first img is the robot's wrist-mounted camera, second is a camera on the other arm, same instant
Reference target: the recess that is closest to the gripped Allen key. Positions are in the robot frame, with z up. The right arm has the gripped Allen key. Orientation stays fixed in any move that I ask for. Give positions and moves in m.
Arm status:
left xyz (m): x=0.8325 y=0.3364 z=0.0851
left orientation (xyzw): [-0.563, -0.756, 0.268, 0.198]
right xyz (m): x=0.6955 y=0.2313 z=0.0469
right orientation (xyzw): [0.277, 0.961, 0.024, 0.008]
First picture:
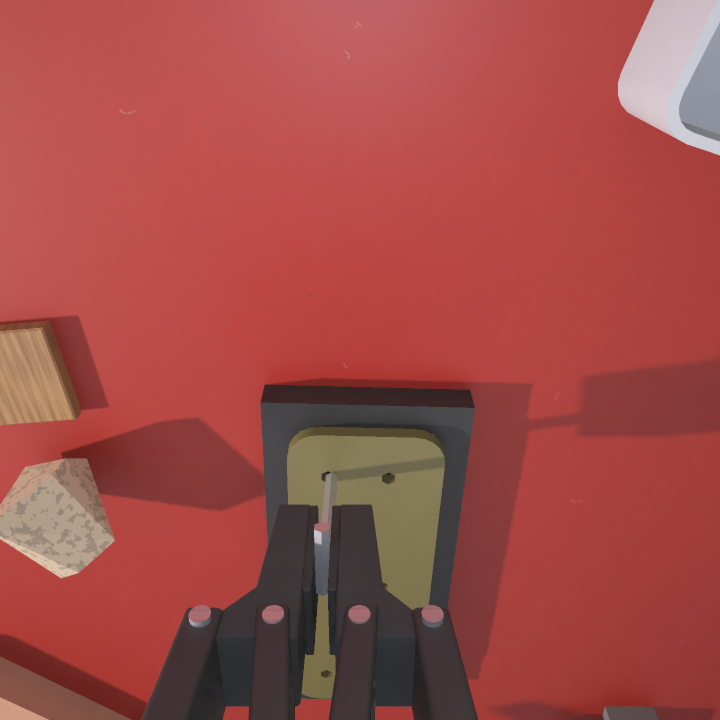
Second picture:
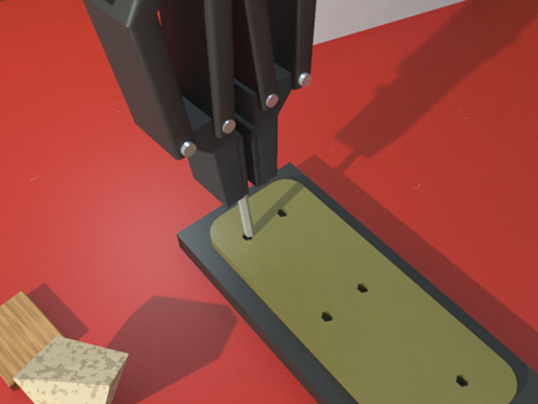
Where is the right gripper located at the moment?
x=0.6955 y=0.2313 z=0.0469

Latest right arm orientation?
[0.277, 0.961, 0.024, 0.008]
